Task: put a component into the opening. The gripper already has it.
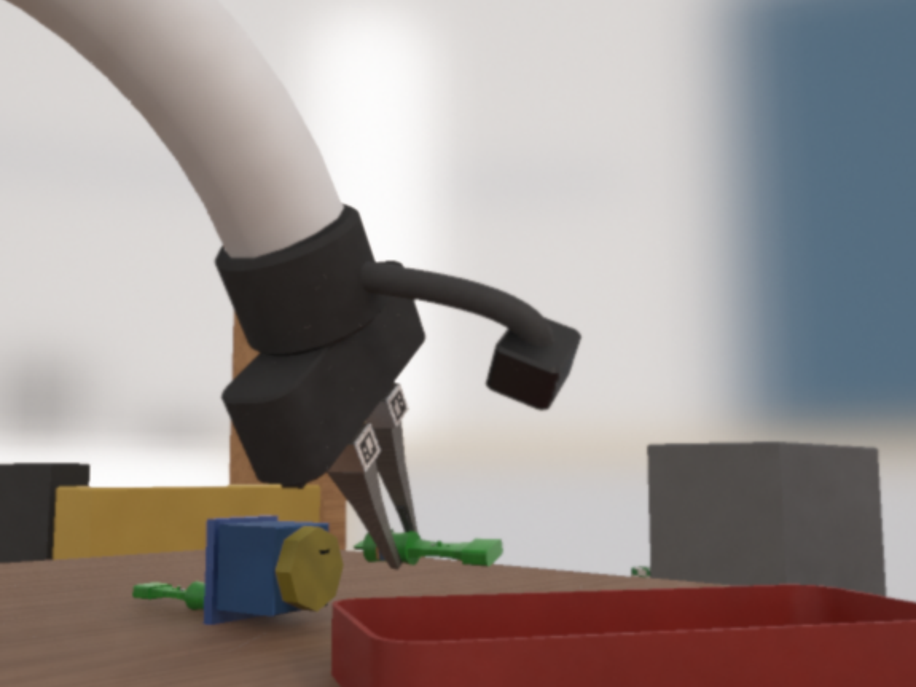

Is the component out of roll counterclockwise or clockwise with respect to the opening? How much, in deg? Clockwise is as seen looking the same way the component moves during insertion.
Hard to tell from this view: somewhere between 14 deg clockwise and 20 deg counterclockwise. I'd look again from closer, or from another side.
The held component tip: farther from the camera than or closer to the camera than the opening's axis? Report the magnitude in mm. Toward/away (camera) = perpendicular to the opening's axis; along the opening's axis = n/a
6.2 mm closer
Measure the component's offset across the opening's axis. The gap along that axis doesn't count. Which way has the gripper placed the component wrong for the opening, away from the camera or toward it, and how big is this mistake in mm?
Toward the camera, 6.2 mm.
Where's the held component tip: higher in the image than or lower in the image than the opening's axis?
higher
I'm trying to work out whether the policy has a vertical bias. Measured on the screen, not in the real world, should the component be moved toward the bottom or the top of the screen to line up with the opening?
Bottom
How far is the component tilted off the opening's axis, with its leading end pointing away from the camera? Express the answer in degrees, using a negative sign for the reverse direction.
-5
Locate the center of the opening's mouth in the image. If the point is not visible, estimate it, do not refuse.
(324, 552)
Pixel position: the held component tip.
(357, 545)
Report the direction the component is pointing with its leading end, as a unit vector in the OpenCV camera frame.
[-0.88, 0.05, 0.47]
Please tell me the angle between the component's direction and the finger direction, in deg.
90
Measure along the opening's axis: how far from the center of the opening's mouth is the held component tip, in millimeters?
27.6 mm
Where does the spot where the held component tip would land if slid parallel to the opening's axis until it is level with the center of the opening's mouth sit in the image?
(318, 543)
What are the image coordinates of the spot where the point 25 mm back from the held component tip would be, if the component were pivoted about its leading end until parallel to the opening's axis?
(394, 547)
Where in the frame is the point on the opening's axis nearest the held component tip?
(363, 554)
